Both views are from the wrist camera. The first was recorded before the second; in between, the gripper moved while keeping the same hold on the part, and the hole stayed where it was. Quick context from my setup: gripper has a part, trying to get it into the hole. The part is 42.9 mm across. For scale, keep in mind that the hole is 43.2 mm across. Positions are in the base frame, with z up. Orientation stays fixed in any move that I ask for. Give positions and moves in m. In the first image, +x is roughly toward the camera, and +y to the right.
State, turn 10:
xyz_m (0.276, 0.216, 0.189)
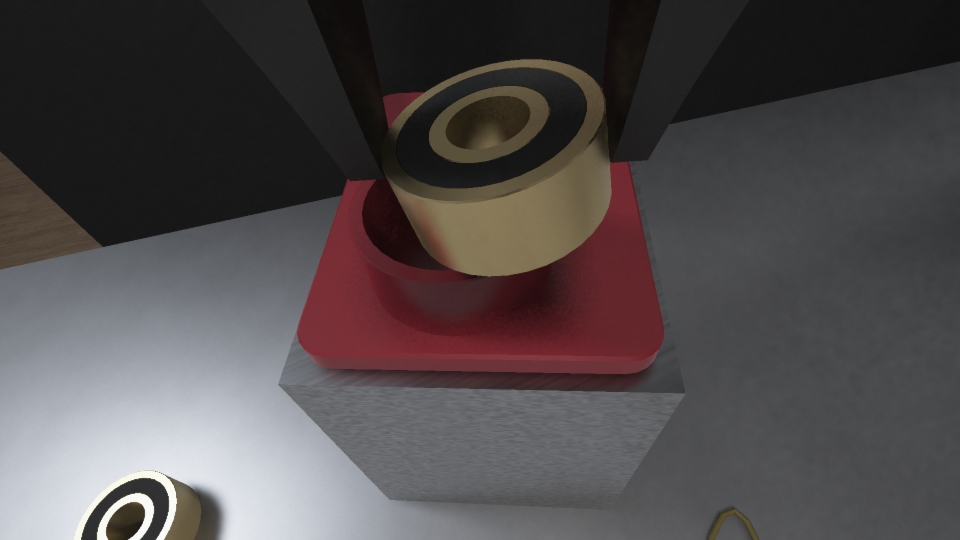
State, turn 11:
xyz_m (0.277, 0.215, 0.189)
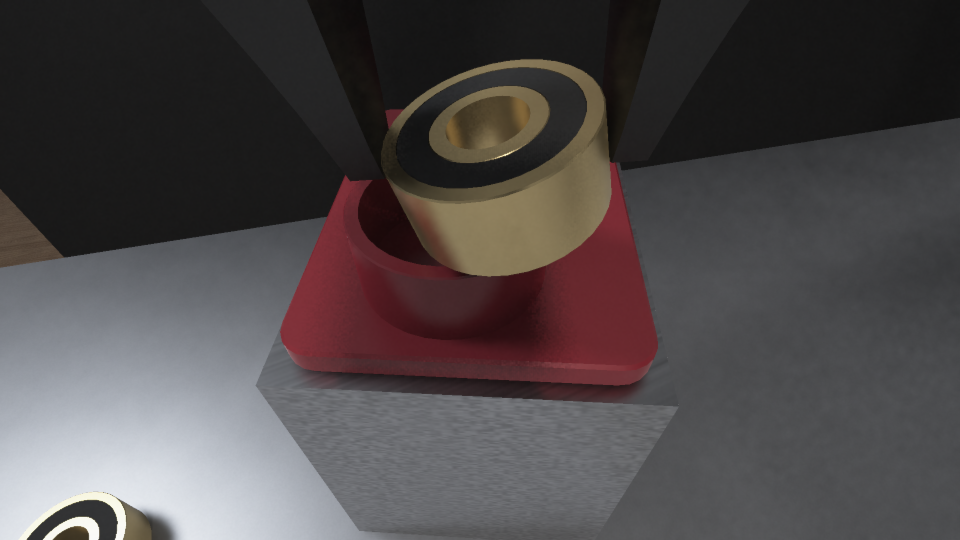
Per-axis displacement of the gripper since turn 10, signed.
(0.001, -0.001, 0.000)
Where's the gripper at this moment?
(0.277, 0.215, 0.189)
